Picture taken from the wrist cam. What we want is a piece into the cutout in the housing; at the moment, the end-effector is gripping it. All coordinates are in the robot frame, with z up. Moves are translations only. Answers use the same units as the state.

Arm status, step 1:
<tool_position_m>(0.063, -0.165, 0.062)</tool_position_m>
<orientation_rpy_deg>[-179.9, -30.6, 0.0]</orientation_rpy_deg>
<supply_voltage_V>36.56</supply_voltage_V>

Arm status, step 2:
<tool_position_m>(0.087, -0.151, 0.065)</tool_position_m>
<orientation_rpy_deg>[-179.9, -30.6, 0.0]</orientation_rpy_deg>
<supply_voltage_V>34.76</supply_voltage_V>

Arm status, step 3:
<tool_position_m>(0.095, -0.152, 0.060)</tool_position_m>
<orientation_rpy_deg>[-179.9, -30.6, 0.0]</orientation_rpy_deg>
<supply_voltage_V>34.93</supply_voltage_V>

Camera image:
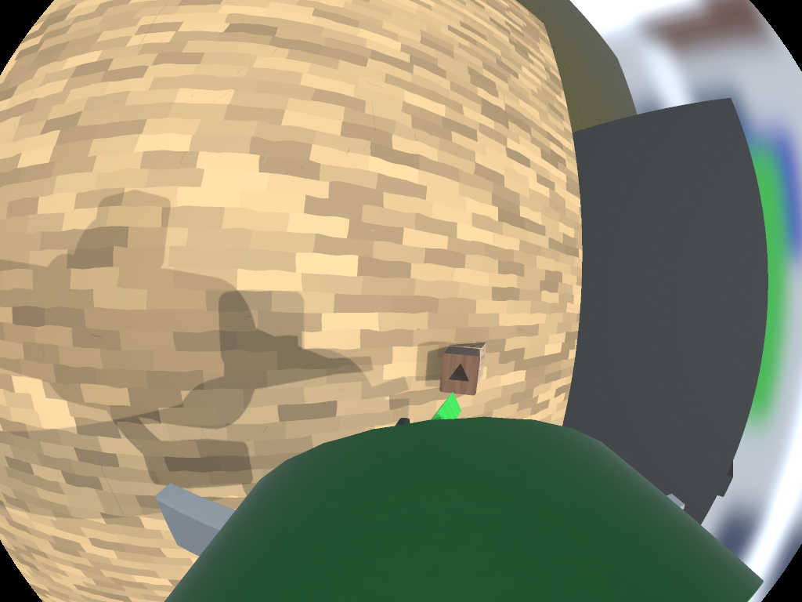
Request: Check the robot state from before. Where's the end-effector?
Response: (0.095, -0.152, 0.060)
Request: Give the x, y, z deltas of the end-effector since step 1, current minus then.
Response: (0.032, 0.013, -0.002)
